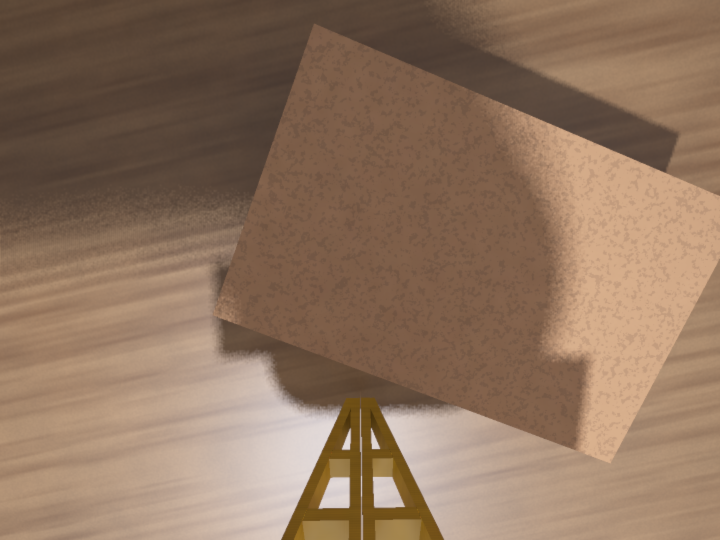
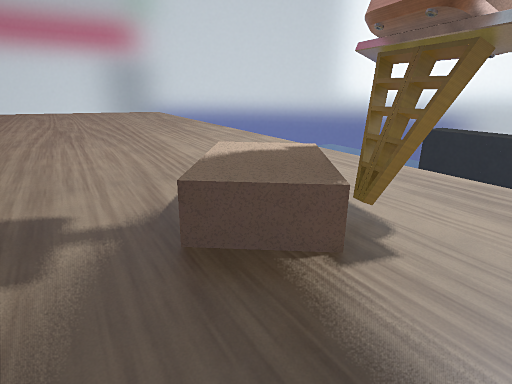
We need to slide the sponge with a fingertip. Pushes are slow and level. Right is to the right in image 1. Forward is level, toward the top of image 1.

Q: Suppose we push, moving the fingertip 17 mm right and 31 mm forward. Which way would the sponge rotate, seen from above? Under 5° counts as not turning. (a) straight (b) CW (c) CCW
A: a
